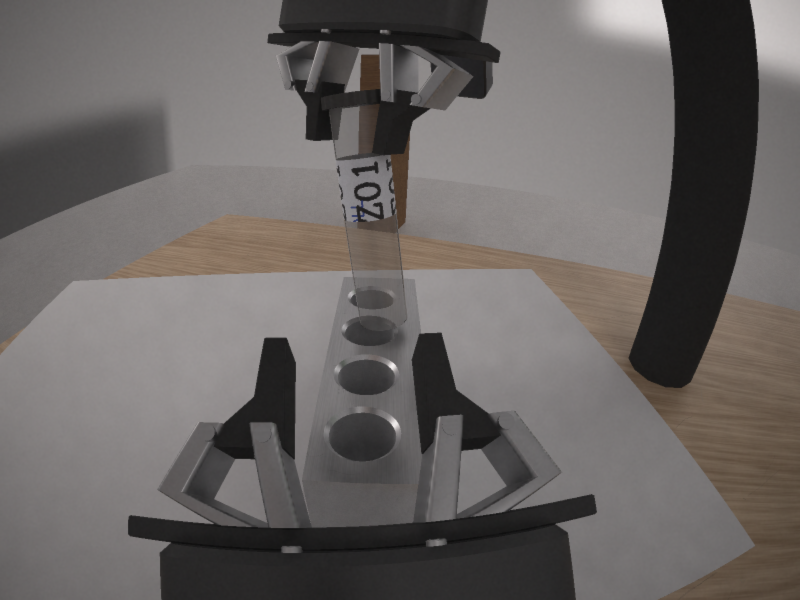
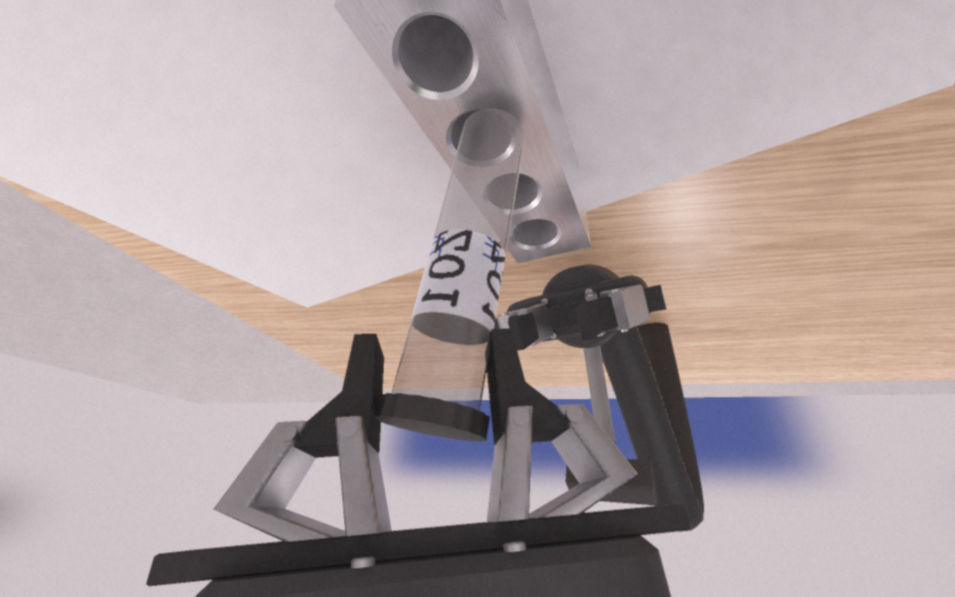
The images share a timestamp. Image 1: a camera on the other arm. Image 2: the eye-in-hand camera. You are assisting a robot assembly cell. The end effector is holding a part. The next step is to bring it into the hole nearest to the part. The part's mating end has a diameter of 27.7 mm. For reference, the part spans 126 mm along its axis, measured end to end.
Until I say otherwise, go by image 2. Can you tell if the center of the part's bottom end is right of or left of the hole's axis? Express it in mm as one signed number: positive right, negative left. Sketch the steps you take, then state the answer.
Tip at x=493, y=134, hole at x=481, y=140
Gap along the axis ≈ 4.7 mm
Pushed straight in, it lands at x=493, y=127
Its miss has a component of 12.6 px right
Scale that way ≈ 2.19 px/mm
Offset = 12.6 / 2.19 = 5.8 mm
Answer: 5.8
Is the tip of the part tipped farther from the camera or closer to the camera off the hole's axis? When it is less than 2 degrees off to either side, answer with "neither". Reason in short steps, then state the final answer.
If it were straight, the part would be seen about 40° from end-on
It's seen about 41° from end-on
Its back end leans 41 - 40 = 1° farther from the camera, so its tip points closer to the camera
Answer: neither
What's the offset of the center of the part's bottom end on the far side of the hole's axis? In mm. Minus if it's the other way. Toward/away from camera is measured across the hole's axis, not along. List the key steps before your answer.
Image 2: tip at x=493, y=134, hole at x=481, y=140
Image 1: tip at x=383, y=320, hole at x=369, y=330
Let g be the gap along the axis, d the offset away from image 2's camera, and s the offset to the right in image 2
s ≈ 5.8 mm
In image 2 it looks -2.3 mm out along the axis: 0.65 g + 0.76 d - 0.02 s = -2.3
In image 1 it looks 5.8 mm out along the axis: 0.84 g - 0.48 d - 0.24 s = 5.8
Solving: g = 4.6 mm, d = -6.8 mm
Answer: -6.8
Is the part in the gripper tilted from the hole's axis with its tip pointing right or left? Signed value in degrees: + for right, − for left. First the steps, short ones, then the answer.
Tip at x=493, y=134
50 mm back along its center line: x=474, y=225
If it were straight, that would be at x=494, y=225
The difference has a component of 19.9 px left
At about 2.6 px/mm, that's 19.9 / 2.6 = 7.7 mm
Its back end leans asin(7.7 / 50) = 9° that way, so its tip points right
Answer: 9
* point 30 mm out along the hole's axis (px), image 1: x=370, y=283
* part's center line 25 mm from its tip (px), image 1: x=378, y=280
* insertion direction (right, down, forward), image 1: [-0.04, 0.88, 0.47]
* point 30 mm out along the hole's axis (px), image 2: x=480, y=189
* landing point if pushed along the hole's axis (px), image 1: x=383, y=326
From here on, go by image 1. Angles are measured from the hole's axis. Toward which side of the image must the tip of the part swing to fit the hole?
Left
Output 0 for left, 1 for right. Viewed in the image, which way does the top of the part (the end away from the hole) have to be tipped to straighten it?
1
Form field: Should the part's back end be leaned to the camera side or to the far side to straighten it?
The back end should be leaned 3° to the camera side.
